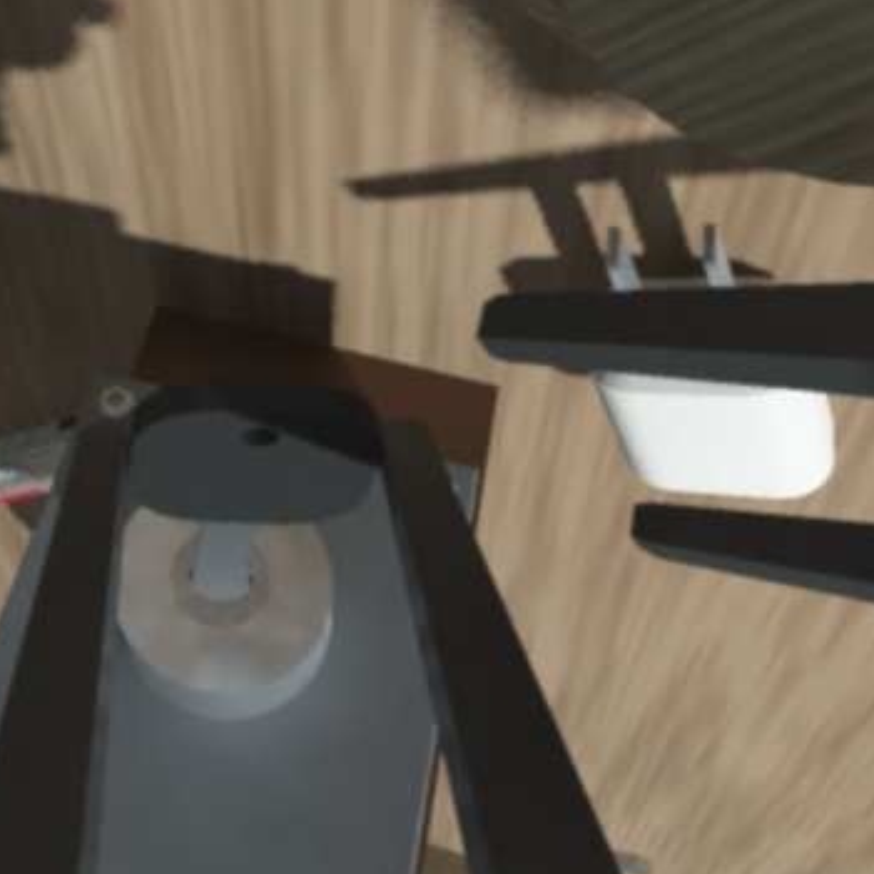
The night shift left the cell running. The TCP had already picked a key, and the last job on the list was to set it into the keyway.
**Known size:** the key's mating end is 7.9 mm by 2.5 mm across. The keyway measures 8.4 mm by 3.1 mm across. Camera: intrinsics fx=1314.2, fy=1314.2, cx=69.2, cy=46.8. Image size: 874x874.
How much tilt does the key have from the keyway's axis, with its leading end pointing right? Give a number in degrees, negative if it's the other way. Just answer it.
-7
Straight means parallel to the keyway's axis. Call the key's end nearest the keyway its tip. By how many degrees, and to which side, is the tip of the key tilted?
7° to the left
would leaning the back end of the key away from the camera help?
yes
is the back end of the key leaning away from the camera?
no
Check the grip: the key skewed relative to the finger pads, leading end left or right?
Left
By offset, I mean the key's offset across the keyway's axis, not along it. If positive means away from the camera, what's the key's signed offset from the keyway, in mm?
-6.5 mm
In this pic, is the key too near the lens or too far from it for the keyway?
Too near
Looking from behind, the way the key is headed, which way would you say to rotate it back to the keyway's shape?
Clockwise.
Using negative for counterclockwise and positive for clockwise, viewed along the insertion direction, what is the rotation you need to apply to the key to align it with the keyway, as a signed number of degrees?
+18°
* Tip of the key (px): x=220, y=590
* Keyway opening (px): x=220, y=577
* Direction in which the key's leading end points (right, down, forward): [0.00, 0.69, 0.73]
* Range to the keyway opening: 19.8 cm
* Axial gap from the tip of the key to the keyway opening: 11.1 mm
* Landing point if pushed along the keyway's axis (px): x=223, y=625
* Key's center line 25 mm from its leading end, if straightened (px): x=212, y=499
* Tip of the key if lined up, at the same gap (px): x=217, y=541
